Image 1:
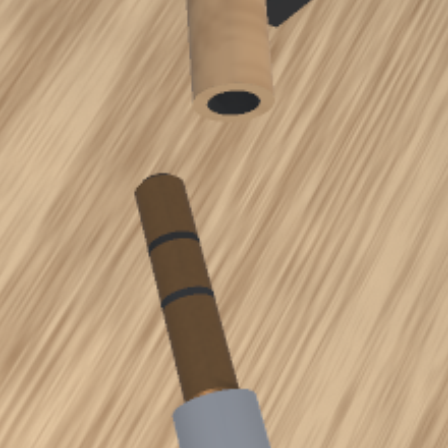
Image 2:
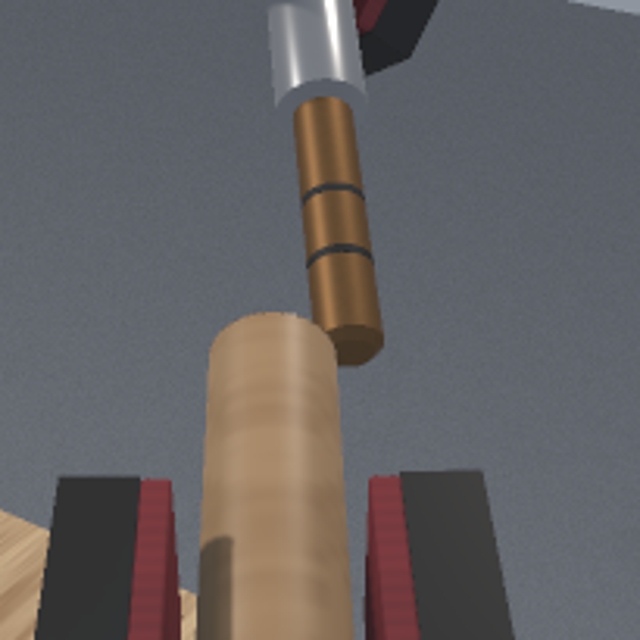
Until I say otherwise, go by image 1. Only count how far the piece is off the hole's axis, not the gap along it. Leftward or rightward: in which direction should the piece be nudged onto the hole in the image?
Rightward
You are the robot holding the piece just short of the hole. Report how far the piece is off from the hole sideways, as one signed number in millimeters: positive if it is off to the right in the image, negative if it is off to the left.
-10.1 mm
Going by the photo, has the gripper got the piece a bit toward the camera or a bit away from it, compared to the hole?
A bit away from the camera, 2.6 mm.
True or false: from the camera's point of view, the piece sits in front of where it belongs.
False
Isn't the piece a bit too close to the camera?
No
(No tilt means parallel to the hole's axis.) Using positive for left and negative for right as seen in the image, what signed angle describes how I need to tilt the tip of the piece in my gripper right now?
-10°
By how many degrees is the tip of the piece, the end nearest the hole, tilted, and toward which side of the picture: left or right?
10° to the left
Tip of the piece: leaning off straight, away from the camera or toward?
Away
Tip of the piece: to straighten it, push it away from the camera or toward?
Toward
